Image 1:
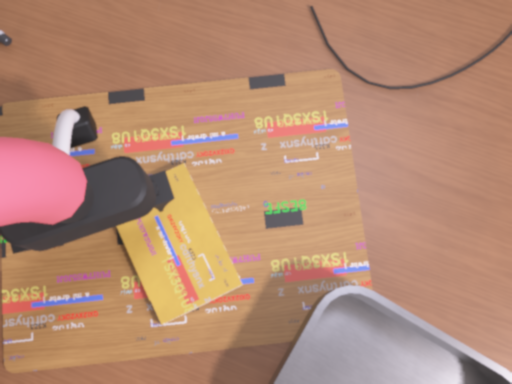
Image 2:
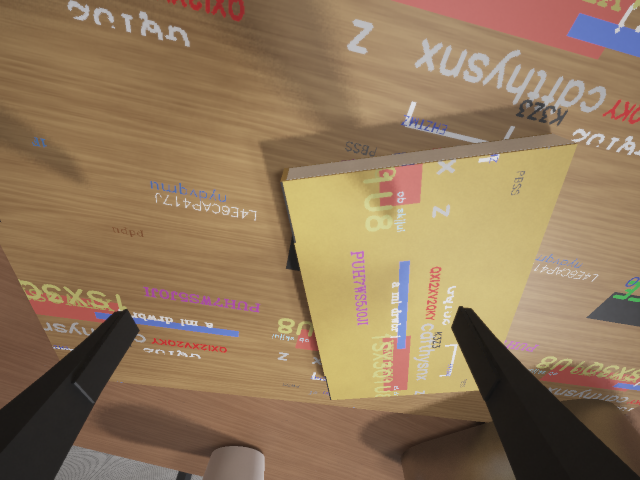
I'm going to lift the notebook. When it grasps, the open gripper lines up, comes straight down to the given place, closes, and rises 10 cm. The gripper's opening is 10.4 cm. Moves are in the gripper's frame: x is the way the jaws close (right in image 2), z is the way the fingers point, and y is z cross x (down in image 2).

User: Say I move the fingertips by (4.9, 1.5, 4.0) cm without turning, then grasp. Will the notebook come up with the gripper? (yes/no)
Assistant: yes

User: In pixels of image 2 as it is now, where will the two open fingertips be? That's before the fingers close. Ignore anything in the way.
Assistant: (294, 271) and (519, 268)

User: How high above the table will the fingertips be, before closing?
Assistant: 0.3 cm

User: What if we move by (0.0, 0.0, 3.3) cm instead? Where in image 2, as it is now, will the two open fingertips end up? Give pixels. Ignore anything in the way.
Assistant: (176, 256) and (424, 254)

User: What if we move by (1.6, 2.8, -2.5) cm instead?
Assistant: (176, 442) and (513, 441)

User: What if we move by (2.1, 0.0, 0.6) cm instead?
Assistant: (205, 304) and (510, 301)

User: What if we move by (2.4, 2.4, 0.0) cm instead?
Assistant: (222, 362) and (503, 359)

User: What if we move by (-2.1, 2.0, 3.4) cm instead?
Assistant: (144, 290) and (369, 288)
